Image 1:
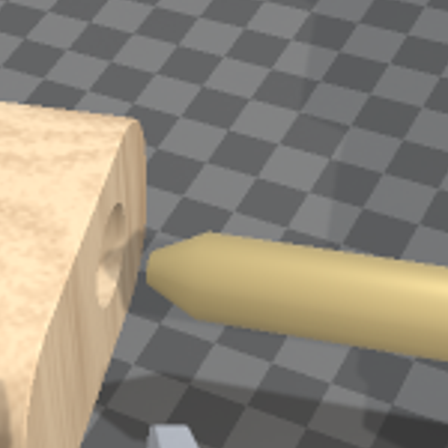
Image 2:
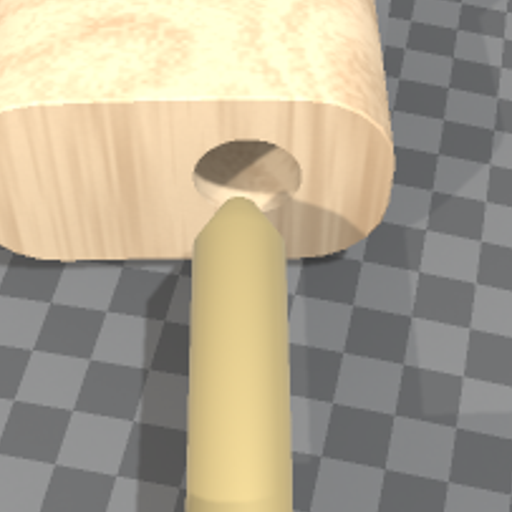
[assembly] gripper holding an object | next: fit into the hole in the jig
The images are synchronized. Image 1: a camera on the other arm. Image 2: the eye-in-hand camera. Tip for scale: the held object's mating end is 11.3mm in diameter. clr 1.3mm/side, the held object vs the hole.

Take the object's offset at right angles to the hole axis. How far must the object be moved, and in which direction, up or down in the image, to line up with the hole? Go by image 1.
0.8 mm up

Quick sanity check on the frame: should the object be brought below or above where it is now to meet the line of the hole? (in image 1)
Above

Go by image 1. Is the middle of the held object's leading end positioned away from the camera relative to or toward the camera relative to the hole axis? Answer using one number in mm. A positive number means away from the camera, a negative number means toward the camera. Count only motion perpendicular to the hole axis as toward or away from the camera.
-0.7

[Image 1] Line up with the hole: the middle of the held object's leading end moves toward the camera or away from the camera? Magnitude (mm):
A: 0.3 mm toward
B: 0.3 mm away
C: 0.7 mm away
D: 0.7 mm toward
C
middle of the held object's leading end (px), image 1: [150, 267]
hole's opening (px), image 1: [111, 255]
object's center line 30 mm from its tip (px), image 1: [393, 305]
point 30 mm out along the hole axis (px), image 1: [349, 292]
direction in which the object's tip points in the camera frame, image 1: [-0.93, -0.15, 0.33]
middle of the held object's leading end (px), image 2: [239, 208]
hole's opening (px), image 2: [247, 177]
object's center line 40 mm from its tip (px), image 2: [239, 492]
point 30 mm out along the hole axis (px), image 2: [248, 370]
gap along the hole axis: 5.4 mm
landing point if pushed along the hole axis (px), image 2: [239, 177]
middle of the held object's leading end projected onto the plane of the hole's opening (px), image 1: [109, 261]

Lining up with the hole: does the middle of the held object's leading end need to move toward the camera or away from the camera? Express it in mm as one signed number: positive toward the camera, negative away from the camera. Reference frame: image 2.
0.0
